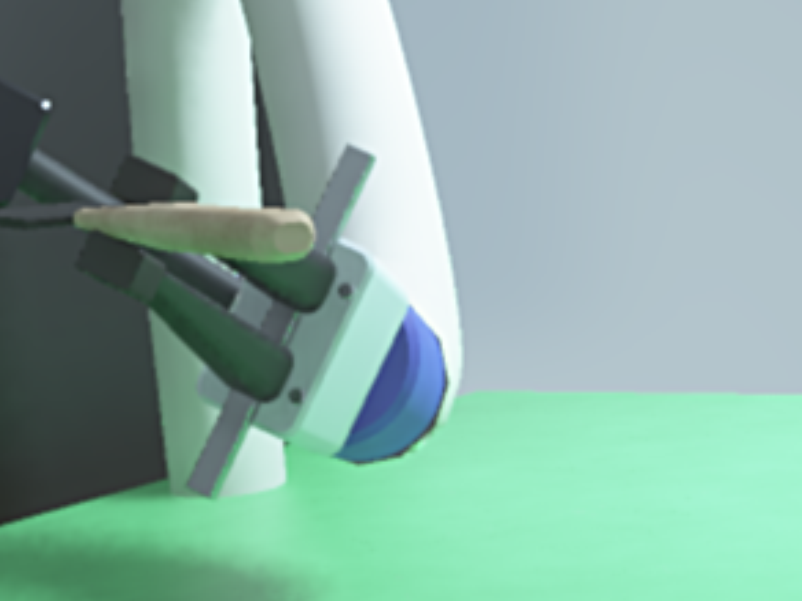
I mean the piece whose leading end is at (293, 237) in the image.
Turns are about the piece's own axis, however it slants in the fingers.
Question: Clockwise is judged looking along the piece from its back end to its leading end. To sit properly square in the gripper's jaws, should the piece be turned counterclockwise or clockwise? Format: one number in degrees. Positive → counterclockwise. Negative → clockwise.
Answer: +31
